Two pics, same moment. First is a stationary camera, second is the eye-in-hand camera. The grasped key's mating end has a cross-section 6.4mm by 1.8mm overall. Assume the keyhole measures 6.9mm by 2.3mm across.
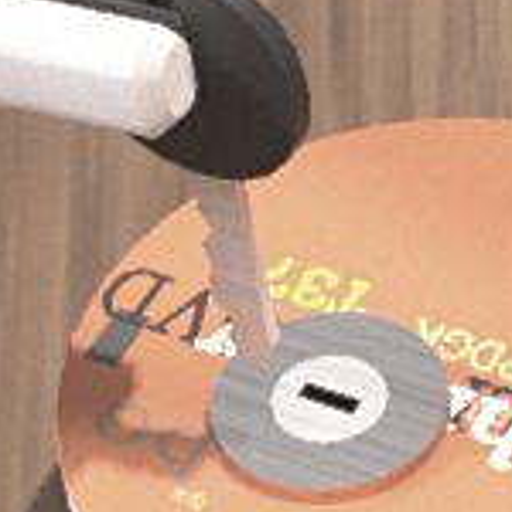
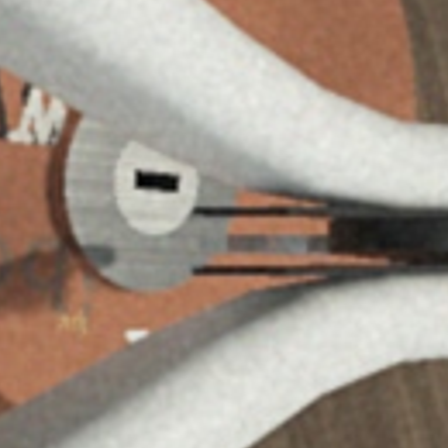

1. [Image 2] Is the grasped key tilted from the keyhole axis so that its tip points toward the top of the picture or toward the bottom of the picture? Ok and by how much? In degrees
Down, 4°
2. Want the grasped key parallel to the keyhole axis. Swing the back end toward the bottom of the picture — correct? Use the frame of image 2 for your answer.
Yes
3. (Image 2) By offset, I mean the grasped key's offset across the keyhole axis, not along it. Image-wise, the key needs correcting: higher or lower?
Higher
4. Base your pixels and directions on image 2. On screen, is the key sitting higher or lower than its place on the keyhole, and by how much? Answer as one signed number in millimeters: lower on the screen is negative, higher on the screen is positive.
-7 mm
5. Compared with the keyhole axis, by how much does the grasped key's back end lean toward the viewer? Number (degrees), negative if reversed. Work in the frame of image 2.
4
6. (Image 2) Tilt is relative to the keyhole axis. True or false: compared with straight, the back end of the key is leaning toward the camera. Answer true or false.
true
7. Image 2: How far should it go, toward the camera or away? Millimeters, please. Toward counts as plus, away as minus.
-4 mm
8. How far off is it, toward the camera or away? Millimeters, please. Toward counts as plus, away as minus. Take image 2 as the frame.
+4 mm
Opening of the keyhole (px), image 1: (329, 398)
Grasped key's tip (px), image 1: (254, 356)
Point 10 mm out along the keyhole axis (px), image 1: (317, 335)
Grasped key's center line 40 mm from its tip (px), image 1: (185, 56)
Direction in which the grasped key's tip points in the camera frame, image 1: [0.05, 0.67, 0.74]
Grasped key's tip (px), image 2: (201, 244)
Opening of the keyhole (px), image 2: (157, 181)
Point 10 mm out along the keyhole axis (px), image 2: (217, 185)
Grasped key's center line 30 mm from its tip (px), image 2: (400, 245)
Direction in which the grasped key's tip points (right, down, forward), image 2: [-0.79, 0.00, 0.61]
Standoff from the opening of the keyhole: 12 mm
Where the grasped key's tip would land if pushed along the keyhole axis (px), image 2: (128, 237)
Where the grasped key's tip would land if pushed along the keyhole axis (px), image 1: (269, 431)
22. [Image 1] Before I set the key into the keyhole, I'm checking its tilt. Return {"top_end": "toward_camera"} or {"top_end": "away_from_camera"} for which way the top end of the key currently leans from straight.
{"top_end": "away_from_camera"}
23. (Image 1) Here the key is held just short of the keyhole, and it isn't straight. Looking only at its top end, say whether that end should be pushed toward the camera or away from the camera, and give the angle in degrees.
Toward the camera, 5°
